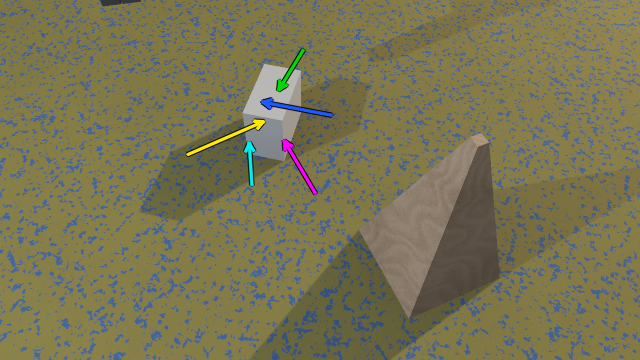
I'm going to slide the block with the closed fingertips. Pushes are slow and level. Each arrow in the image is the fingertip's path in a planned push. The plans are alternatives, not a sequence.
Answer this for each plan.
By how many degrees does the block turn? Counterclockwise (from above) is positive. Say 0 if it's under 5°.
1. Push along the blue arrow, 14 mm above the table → 59
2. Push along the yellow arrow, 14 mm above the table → 29
